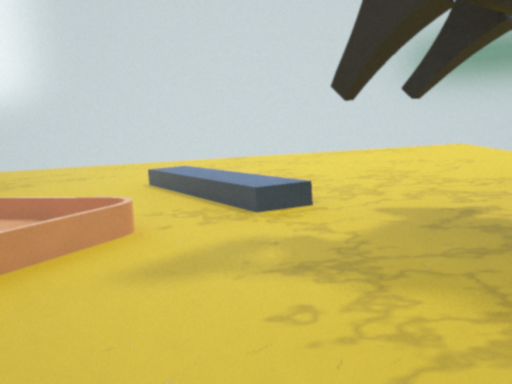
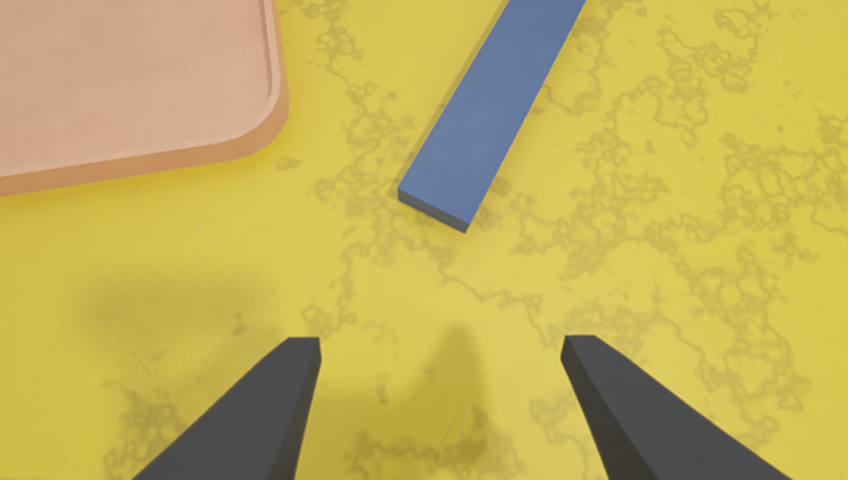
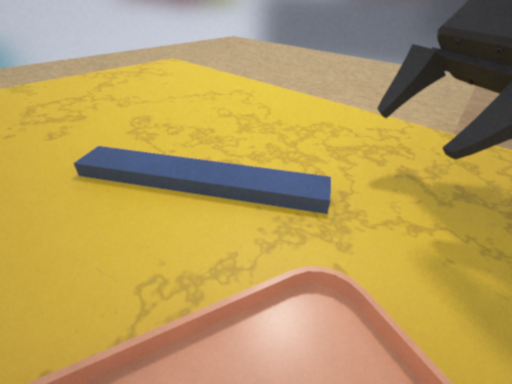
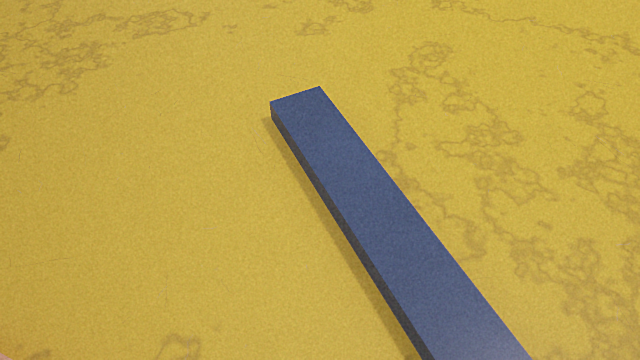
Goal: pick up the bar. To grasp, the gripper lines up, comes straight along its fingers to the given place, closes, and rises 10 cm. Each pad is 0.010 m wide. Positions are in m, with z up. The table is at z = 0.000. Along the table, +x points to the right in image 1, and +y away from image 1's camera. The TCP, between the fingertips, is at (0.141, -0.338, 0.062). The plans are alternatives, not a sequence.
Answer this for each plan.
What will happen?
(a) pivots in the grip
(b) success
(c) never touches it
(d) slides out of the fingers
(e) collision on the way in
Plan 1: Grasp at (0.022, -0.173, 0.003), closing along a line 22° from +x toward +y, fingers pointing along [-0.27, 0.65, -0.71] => b
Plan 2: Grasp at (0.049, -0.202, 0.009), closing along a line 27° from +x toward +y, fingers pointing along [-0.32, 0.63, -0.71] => b
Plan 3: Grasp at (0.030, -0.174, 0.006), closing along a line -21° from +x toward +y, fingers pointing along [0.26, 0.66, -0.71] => e
